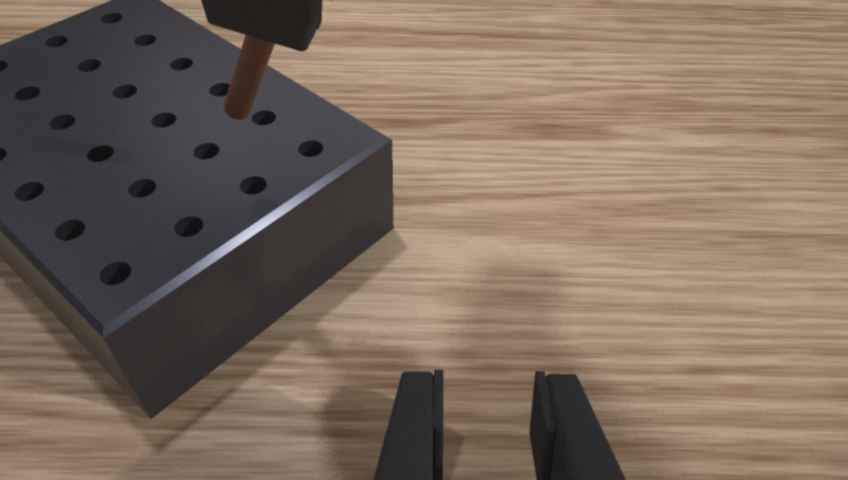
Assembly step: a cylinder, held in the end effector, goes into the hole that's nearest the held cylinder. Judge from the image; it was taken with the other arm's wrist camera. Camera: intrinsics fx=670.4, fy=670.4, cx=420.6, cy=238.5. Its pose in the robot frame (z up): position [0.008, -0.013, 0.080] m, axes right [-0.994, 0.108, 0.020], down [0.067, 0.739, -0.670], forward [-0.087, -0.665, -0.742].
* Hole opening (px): (253, 185)
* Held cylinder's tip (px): (236, 108)
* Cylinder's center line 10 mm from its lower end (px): (247, 76)
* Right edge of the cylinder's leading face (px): (249, 108)
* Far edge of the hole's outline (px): (251, 176)
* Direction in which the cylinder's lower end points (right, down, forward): [-0.41, 0.40, 0.82]
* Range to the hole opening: 14.5 cm
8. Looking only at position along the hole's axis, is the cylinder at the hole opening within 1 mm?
No
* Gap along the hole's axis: 0.020 m
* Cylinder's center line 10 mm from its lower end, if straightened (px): (226, 62)
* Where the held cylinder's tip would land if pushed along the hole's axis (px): (254, 188)
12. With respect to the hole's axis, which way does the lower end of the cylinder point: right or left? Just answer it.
Left
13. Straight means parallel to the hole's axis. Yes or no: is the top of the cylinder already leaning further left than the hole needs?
no
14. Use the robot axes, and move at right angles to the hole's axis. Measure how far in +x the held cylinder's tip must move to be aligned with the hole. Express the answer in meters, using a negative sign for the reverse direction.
0.000
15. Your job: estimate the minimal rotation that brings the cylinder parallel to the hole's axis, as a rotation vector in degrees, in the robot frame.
[18, 22, 0]
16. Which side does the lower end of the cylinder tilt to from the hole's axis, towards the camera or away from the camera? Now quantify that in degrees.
22.5° away
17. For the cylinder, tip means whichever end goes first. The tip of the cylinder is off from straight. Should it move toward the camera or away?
toward
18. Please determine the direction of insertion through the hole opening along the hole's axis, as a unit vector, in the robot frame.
[0.00, 0.00, -1.00]
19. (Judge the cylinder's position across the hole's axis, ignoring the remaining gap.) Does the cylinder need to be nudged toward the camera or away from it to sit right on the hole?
Away from it
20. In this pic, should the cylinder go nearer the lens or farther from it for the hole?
Farther
